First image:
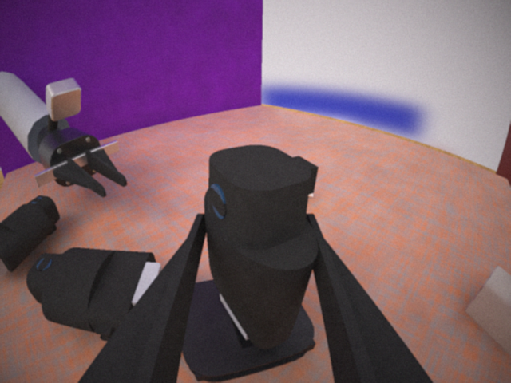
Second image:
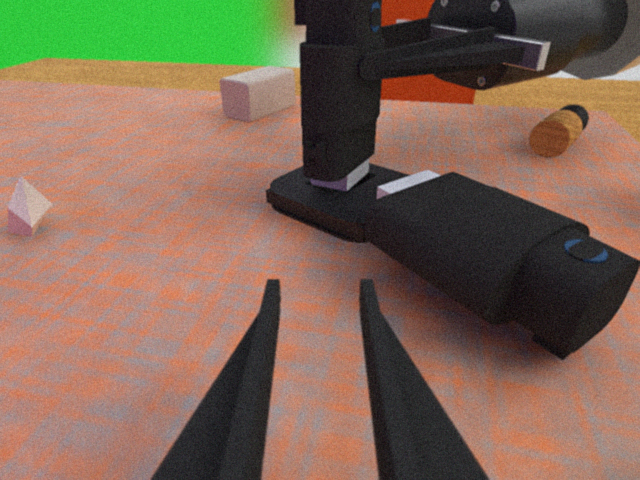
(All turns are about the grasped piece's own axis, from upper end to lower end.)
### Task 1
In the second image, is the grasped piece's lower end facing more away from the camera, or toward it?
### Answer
Away
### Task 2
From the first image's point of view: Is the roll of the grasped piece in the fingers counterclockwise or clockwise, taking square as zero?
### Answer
Counterclockwise
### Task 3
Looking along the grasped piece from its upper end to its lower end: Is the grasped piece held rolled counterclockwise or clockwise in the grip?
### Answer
Counterclockwise
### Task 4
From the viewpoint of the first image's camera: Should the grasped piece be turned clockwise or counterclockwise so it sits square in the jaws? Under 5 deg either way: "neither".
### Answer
Clockwise
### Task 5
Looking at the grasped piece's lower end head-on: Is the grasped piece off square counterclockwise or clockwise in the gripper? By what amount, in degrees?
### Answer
Clockwise, 31 deg
